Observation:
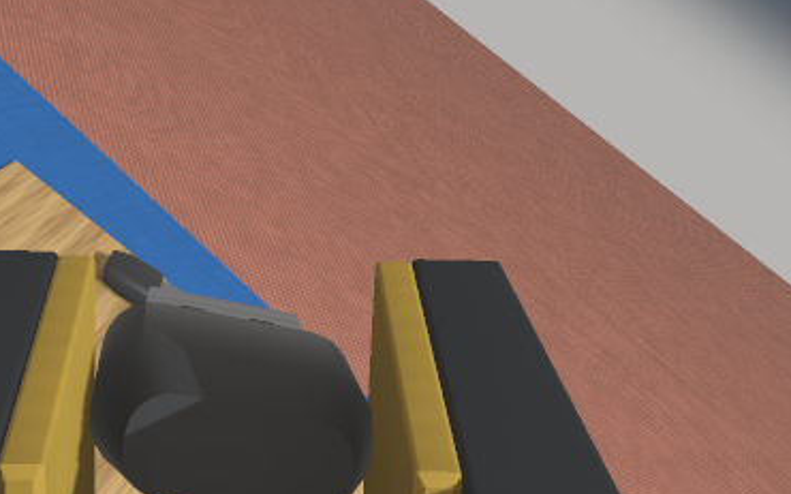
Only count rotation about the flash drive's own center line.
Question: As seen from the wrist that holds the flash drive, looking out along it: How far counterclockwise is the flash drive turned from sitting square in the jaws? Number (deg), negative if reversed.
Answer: -10
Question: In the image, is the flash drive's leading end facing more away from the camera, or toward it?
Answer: Away
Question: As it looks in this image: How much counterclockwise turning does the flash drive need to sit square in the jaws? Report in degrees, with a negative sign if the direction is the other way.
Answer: 10
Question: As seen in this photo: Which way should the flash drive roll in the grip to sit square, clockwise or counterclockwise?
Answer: Counterclockwise
